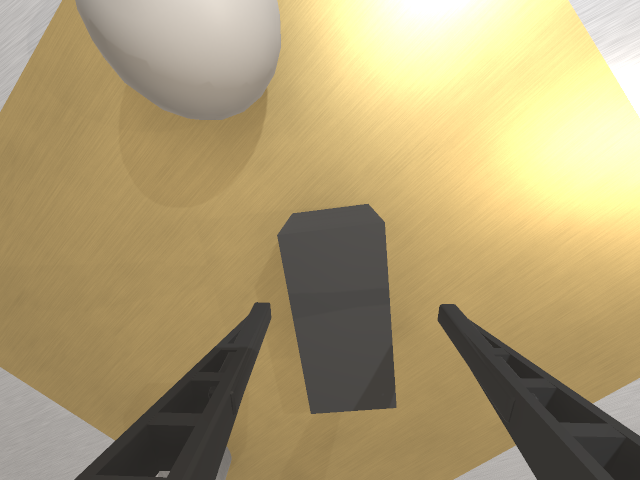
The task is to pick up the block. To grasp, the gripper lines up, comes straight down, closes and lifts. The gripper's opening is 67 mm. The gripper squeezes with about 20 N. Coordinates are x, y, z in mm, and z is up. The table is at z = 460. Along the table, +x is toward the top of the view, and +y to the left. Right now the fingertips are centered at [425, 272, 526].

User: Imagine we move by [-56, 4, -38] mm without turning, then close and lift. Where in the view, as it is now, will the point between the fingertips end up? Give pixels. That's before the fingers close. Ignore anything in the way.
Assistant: [337, 357]

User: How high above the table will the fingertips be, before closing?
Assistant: 28 mm

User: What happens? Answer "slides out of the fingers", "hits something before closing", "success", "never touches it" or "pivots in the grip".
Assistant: success

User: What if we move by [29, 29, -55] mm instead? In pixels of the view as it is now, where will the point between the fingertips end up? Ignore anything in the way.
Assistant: [296, 214]

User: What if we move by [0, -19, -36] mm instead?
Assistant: [383, 274]

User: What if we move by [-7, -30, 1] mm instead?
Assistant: [427, 330]

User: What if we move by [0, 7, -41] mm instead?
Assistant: [334, 270]

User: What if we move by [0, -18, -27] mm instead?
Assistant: [384, 281]

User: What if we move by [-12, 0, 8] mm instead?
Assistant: [354, 350]

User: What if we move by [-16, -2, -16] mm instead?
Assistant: [354, 322]
